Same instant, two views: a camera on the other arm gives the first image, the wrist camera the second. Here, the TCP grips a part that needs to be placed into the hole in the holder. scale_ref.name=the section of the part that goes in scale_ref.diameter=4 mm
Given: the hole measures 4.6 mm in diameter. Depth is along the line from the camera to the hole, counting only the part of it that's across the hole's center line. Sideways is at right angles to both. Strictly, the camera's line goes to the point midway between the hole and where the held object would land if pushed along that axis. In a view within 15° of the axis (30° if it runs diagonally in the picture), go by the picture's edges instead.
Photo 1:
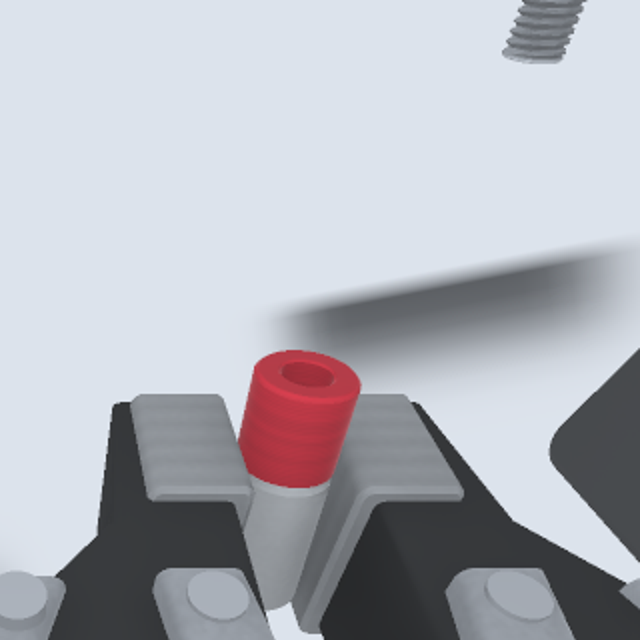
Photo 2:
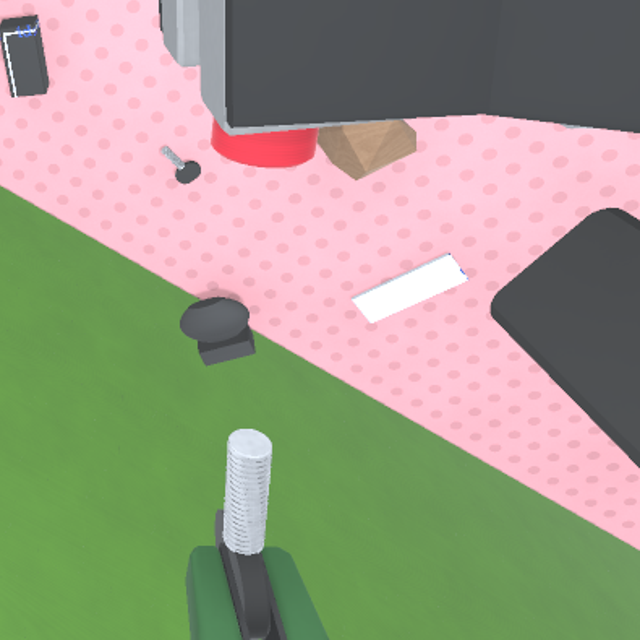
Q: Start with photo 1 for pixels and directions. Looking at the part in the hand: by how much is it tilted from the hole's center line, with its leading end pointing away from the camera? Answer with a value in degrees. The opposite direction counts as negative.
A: 3
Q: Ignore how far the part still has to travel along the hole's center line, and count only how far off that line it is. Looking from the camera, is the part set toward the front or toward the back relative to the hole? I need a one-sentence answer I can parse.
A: It is set toward the back.
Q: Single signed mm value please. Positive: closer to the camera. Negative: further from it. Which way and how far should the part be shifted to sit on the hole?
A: 5
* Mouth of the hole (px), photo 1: (307, 372)
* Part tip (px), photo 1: (531, 57)
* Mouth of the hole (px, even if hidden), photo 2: (261, 150)
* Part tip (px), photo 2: (250, 442)
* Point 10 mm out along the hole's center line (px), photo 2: (249, 246)
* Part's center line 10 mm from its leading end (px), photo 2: (244, 523)
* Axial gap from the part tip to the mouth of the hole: 25 mm
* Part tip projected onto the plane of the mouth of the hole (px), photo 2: (285, 196)
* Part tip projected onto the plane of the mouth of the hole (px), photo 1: (417, 367)
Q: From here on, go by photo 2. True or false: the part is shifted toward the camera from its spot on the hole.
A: True
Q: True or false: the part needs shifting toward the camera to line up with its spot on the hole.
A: False
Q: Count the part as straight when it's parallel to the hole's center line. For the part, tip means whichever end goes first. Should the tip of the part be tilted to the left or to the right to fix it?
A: The tip should be tilted to the right.
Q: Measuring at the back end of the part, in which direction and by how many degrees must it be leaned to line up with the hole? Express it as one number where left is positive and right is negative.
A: +3°
